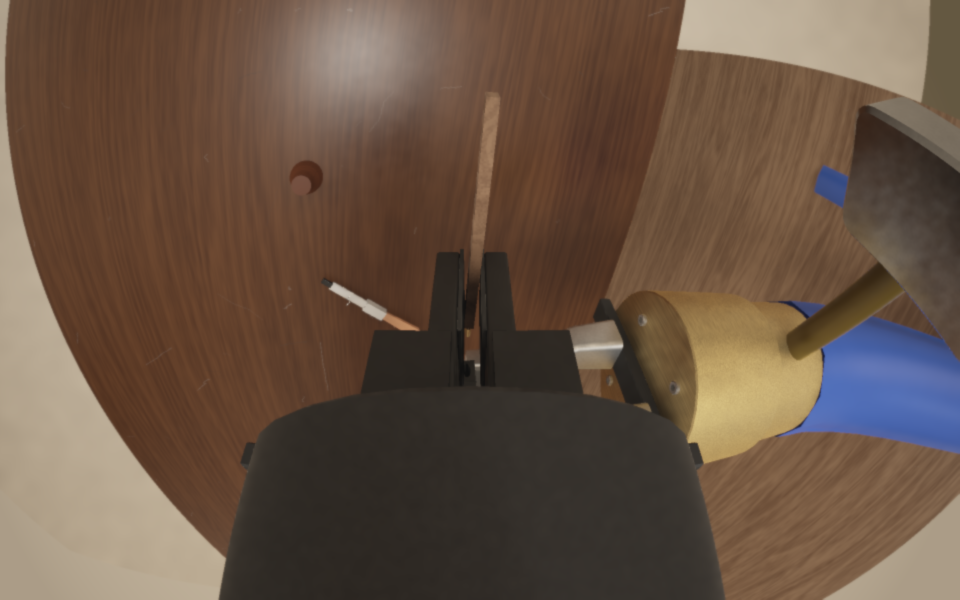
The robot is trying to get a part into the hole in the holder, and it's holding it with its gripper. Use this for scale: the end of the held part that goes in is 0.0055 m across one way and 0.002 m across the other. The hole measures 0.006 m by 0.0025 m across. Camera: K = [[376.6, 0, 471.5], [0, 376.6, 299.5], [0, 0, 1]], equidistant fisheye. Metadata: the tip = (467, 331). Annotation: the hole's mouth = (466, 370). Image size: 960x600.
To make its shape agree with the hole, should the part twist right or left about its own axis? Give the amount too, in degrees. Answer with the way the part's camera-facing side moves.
Right, 4°
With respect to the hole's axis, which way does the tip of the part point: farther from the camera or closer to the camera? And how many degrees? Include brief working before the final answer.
Tip at (467, 331)
50 mm back along its center line: (483, 180)
If it were straight, that would be at (471, 183)
The difference has a component of 3.7 px farther from the camera
At about 1.71 px/mm, that's 3.7 / 1.71 = 2.2 mm
Its tail end leans asin(2.2 / 50) = 3° that way, so its tip points closer to the camera
So: Closer, 3°
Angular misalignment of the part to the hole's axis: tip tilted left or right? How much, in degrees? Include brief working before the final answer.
Tip at (467, 331)
50 mm back along its center line: (483, 180)
If it were straight, that would be at (471, 183)
The difference has a component of 11.6 px right
At about 4.25 px/mm, that's 11.6 / 4.25 = 2.7 mm
Its tail end leans asin(2.7 / 50) = 3° that way, so its tip points left
So: Left, 3°
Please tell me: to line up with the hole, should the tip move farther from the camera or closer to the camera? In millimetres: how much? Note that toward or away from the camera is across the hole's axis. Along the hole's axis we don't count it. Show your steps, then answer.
Tip at (467, 331), hole at (466, 370)
Gap along the axis ≈ 17.0 mm
Pushed straight in, it lands at (466, 364)
Its miss has a component of 5.7 px farther from the camera
Scale that way ≈ 2.28 px/mm
Offset = 5.7 / 2.28 = 2.5 mm
So: Closer, 2.5 mm
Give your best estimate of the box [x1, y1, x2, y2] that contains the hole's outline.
[463, 363, 470, 377]
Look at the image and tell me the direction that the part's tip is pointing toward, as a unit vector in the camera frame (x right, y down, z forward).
[-0.08, 0.77, 0.64]
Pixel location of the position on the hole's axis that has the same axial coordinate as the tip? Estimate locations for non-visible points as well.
(467, 337)
